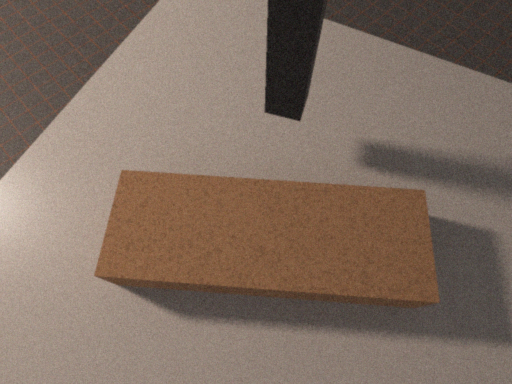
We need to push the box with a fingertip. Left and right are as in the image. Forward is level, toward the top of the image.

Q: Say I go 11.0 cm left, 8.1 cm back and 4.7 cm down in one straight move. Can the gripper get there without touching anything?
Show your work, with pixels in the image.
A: Path of the gripper's tip: (286, 104) to (100, 265)
Height above the table: 3.6 cm to -1.1 cm
After 5.4 cm, a finger hits the box at (225, 176).
Answer: No
